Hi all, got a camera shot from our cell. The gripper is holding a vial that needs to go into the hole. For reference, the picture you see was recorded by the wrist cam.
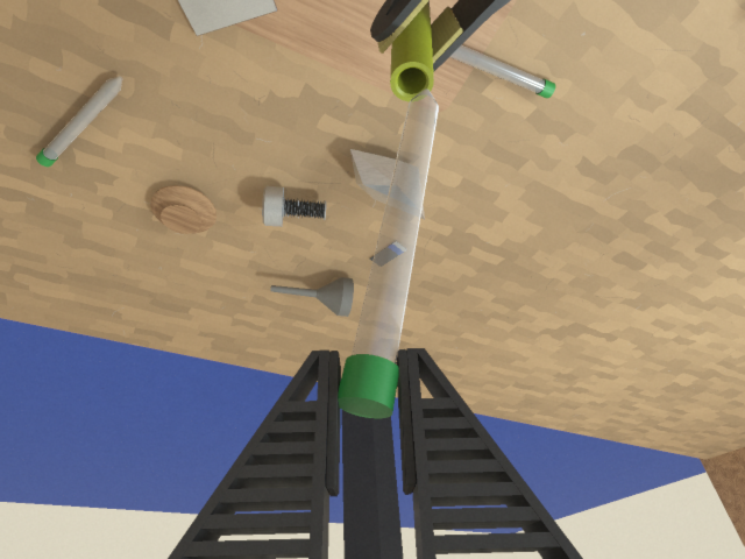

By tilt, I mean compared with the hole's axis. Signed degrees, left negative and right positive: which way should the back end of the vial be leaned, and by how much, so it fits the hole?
+8°

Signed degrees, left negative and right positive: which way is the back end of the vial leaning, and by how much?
-8°

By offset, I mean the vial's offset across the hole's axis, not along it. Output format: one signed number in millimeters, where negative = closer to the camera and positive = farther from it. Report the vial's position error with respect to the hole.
-4.0

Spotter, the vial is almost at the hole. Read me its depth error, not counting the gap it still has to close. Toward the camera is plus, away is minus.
+4.0 mm

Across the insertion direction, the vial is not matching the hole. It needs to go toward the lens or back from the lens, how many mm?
Back from the lens, 4.0 mm.

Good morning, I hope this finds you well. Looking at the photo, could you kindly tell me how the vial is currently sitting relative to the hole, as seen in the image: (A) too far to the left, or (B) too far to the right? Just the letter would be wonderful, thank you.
B

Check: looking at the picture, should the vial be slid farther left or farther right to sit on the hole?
Farther left
